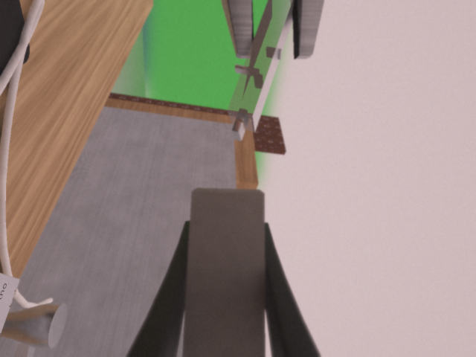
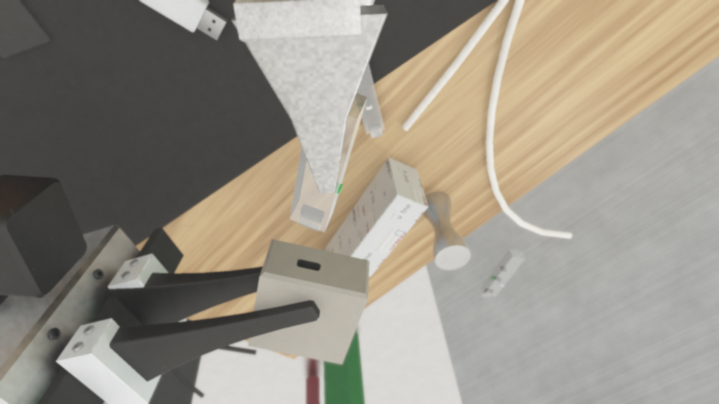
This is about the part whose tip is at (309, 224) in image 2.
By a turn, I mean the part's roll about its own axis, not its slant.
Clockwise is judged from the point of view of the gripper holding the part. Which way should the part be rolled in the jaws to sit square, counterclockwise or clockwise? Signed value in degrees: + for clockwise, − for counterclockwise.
-13.9
